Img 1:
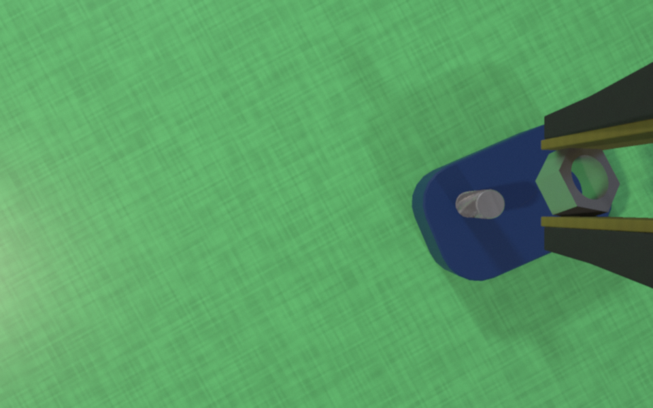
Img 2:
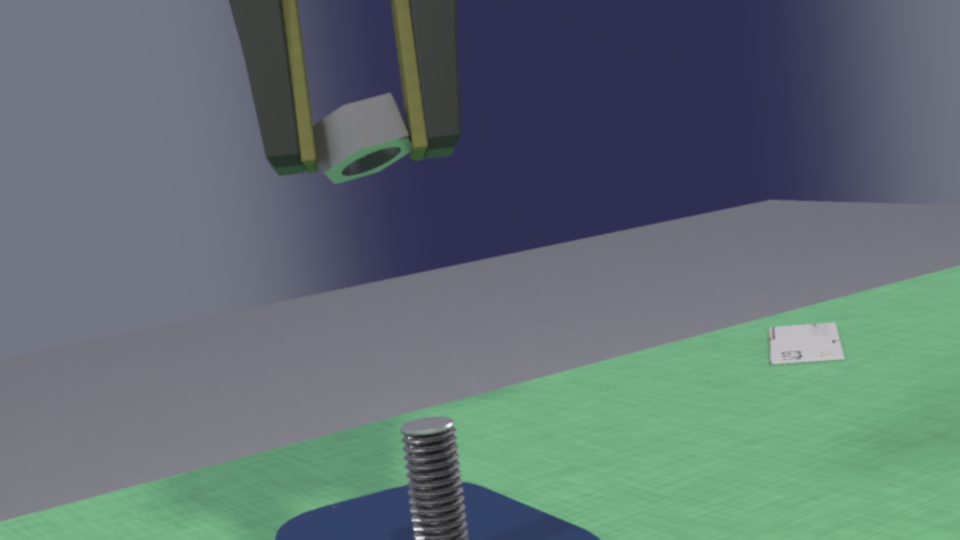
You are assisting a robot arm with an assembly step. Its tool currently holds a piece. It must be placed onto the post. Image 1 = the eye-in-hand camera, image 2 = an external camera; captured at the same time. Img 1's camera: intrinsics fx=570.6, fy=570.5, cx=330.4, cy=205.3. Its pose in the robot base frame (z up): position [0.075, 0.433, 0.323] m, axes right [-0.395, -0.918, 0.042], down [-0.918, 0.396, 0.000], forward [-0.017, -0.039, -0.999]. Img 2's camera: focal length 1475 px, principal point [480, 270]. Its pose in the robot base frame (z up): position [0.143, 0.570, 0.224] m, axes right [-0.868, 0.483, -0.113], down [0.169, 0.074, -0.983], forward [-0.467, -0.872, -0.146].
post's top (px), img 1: [490, 204]
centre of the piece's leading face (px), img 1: [564, 187]
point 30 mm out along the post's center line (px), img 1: [535, 203]
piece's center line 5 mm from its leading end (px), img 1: [583, 180]
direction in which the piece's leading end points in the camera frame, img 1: [-0.35, 0.26, 0.90]
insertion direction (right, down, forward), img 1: [-0.04, 0.00, 1.00]
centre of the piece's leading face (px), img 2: [371, 161]
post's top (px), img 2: [427, 423]
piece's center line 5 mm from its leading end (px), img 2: [357, 129]
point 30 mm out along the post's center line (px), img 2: [401, 212]
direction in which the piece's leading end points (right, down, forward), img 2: [0.40, 0.91, -0.15]
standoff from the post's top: 37 mm
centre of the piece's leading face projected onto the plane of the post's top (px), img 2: [403, 421]
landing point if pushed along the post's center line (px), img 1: [501, 192]

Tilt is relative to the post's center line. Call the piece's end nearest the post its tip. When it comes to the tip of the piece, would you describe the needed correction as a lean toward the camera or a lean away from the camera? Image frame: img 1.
Away

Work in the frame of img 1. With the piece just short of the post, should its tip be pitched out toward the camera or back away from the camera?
Back away from the camera

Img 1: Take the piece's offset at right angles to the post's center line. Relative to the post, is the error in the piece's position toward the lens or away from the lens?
Away from the lens

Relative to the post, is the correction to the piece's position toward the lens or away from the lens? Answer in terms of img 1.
Toward the lens

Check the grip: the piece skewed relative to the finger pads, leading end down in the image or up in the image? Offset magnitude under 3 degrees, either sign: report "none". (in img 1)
down

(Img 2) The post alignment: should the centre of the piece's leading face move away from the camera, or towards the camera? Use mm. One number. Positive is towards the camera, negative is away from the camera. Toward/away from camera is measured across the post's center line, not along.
3

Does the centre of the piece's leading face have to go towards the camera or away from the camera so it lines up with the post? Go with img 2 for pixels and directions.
towards
